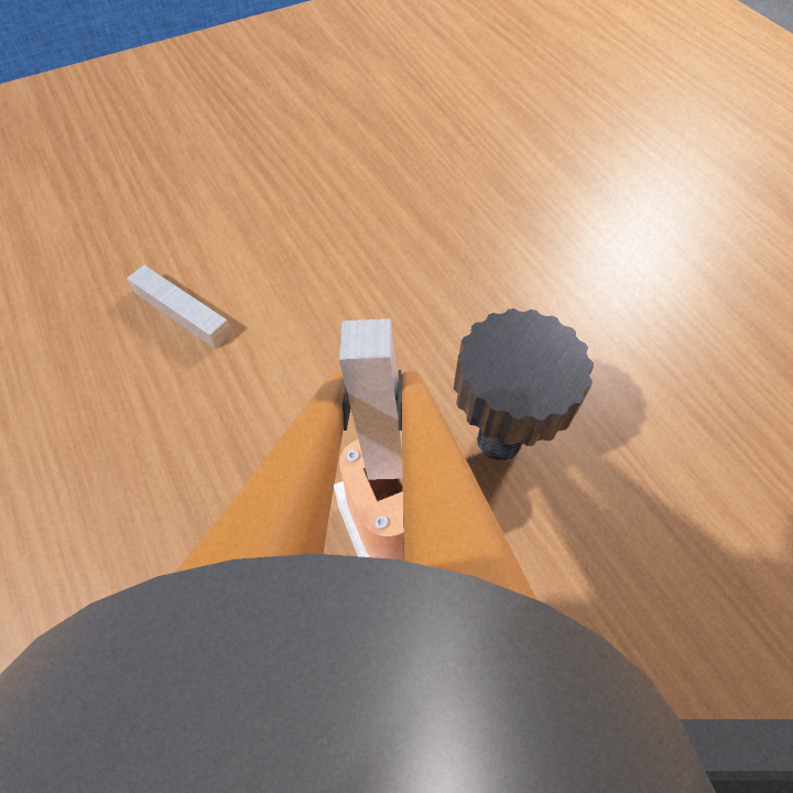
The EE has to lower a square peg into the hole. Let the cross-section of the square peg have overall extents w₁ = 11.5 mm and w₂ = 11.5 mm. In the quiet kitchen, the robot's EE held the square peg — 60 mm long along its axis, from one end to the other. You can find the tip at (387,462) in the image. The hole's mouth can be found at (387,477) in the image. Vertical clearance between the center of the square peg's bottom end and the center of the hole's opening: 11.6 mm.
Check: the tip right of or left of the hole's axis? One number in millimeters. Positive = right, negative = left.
0.0
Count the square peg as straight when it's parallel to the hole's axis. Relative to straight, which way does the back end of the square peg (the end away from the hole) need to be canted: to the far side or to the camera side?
Camera side
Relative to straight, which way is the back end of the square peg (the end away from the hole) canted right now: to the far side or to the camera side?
Far side
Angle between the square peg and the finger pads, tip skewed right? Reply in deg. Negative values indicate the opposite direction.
4
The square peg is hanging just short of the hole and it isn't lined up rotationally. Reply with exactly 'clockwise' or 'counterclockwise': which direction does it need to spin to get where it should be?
counterclockwise
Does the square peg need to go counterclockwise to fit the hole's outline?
Yes
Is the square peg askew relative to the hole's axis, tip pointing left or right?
right
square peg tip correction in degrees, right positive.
-4
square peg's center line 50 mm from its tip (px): (369,365)
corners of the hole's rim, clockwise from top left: (363,468), (397,455), (412,487), (377,501)
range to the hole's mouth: 19.7 cm
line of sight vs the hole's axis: 23 deg
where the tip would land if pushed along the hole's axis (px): (387,477)
